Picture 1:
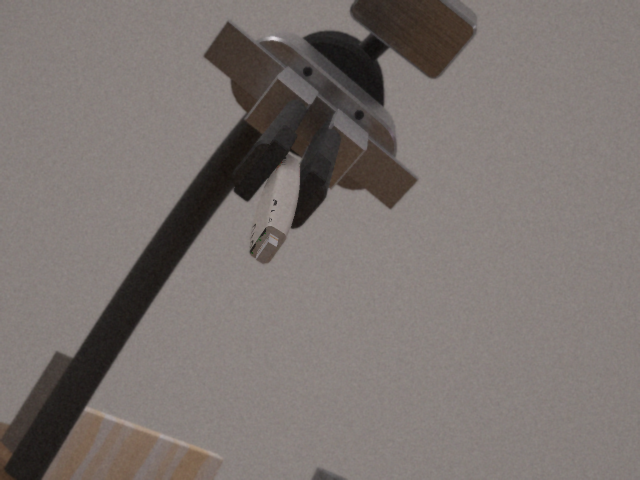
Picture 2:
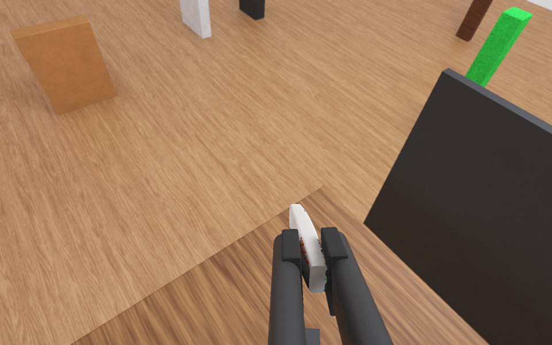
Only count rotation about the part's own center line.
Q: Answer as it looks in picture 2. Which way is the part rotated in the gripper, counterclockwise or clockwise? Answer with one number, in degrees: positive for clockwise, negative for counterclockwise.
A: 5.1

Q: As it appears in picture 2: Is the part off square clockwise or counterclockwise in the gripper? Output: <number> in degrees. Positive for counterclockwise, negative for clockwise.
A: -5.1
